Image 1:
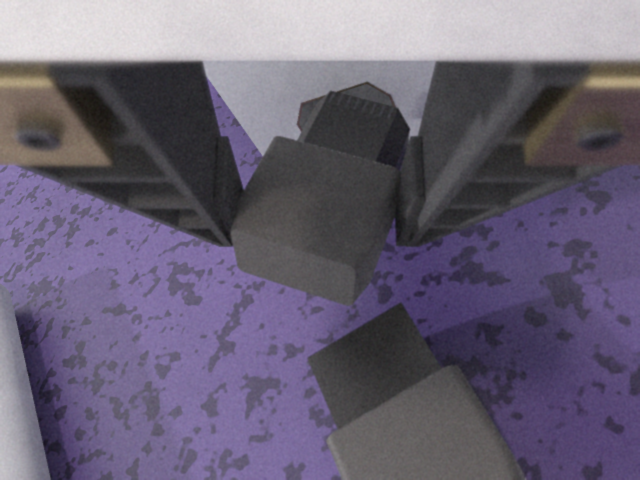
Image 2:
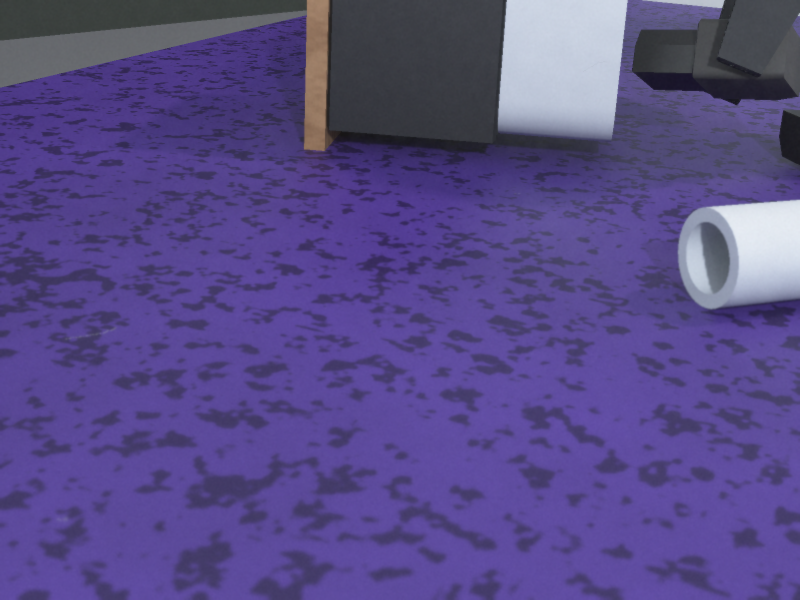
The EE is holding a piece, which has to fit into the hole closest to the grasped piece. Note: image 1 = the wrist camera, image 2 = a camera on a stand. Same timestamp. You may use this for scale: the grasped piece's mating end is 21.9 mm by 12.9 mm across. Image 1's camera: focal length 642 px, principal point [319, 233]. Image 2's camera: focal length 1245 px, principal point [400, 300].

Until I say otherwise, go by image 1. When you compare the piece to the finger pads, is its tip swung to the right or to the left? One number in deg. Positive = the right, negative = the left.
20
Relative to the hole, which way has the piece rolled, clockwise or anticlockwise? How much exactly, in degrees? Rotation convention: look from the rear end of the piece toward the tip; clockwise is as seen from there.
Clockwise, 23 deg
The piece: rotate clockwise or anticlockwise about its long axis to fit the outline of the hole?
Anticlockwise
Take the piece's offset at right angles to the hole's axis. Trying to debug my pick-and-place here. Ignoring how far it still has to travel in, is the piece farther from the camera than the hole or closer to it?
Closer
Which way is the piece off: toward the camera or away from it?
Toward the camera, 5.4 mm.
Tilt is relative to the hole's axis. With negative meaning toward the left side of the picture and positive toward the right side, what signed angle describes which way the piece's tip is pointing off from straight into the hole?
+20°
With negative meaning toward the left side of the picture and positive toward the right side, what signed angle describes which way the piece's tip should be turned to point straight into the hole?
-20°
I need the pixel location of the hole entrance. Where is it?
[345, 114]
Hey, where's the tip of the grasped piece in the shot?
[362, 119]
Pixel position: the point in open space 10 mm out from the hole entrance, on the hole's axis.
[346, 144]
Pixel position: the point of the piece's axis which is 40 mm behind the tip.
[296, 262]
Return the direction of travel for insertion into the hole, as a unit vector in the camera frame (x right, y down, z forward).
[0.00, -0.80, 0.60]
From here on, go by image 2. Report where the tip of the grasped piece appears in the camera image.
[645, 58]
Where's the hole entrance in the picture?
[616, 73]
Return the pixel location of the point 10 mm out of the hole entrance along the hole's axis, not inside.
[652, 76]
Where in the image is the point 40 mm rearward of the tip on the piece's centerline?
[788, 61]
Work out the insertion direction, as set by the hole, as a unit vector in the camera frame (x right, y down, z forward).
[-0.99, -0.10, 0.12]
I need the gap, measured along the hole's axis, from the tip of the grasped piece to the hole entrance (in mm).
7.9 mm
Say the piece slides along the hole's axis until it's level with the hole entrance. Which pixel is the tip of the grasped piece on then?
[617, 56]
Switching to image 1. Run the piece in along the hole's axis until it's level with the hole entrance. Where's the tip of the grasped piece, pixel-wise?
[361, 96]
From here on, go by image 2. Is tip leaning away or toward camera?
away
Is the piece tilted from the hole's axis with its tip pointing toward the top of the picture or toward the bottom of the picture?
Down
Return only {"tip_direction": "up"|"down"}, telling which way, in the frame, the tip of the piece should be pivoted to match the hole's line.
{"tip_direction": "up"}
